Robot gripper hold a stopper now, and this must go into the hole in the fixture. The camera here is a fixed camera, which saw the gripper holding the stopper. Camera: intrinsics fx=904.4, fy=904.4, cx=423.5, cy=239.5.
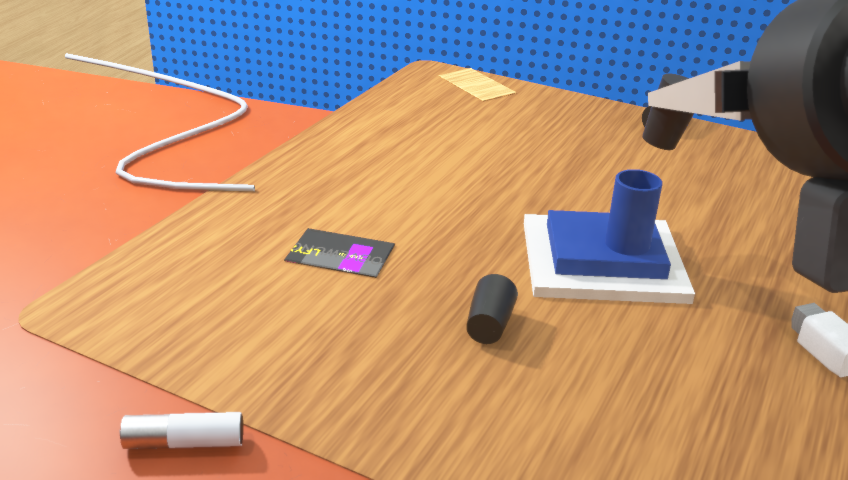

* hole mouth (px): (639, 179)
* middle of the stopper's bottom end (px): (658, 141)
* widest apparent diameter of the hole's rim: 41 px
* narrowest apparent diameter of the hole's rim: 18 px
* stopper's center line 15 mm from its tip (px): (669, 116)
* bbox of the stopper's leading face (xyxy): [642, 133, 675, 150]
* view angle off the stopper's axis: 69 degrees
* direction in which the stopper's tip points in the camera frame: [-0.24, 0.82, 0.52]
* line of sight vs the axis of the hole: 64 degrees
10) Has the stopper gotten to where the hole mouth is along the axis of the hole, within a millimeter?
no
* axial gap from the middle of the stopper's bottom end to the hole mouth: 23.2 mm
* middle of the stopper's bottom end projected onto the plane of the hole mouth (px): (651, 180)
